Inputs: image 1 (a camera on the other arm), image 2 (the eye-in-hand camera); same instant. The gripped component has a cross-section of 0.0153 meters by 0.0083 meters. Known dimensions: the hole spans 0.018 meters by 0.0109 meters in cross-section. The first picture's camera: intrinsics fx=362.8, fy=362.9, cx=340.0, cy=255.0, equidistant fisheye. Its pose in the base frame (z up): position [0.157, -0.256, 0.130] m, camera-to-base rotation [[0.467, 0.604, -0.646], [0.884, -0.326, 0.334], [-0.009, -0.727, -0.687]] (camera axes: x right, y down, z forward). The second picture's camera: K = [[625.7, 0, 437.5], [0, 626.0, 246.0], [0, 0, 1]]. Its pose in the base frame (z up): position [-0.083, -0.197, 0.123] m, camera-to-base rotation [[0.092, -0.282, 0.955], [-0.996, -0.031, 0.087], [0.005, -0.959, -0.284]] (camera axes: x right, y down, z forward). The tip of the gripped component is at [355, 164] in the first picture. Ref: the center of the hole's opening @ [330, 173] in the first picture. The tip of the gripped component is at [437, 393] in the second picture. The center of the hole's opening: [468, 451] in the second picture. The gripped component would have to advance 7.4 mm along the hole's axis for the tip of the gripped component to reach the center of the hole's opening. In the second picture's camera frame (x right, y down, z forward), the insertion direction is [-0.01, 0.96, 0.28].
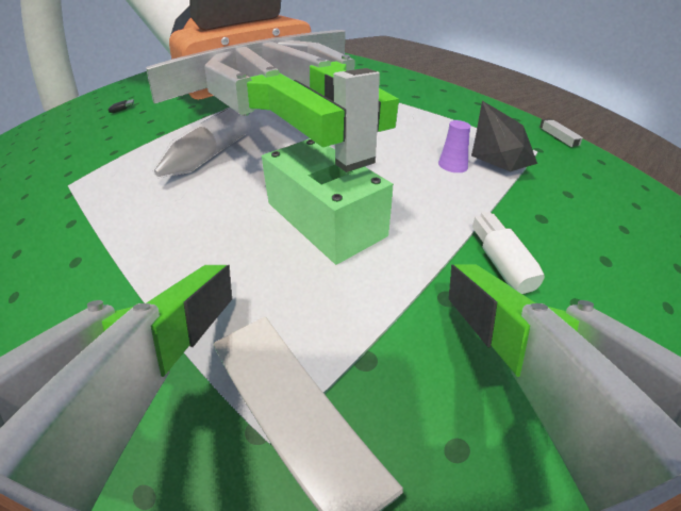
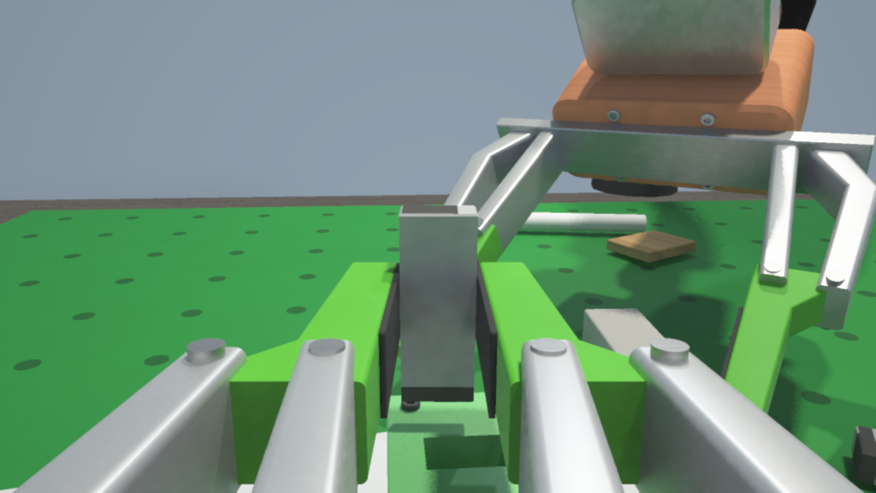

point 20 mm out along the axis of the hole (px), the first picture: [329, 133]
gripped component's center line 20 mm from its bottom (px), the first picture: [356, 121]
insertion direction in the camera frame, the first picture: [0.01, 0.73, 0.69]
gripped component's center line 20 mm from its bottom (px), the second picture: [437, 307]
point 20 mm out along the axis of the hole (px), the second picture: [470, 362]
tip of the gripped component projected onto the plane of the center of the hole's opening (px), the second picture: [437, 423]
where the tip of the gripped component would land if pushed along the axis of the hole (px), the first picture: [355, 179]
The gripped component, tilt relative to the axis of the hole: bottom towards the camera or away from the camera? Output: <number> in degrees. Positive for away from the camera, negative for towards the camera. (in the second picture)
0
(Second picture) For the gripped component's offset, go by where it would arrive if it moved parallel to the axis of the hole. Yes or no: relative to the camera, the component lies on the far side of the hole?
Yes
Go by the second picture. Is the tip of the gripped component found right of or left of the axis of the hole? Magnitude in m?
0.007 m left
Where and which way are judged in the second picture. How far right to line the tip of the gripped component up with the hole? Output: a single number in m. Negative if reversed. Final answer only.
0.007
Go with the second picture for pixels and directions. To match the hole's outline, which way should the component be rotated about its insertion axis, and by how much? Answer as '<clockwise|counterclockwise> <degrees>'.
counterclockwise 5
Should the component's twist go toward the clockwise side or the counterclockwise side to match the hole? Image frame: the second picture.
counterclockwise
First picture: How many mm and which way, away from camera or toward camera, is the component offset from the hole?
5 mm toward the camera.
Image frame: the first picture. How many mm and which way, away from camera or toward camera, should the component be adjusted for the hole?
5 mm away from the camera.
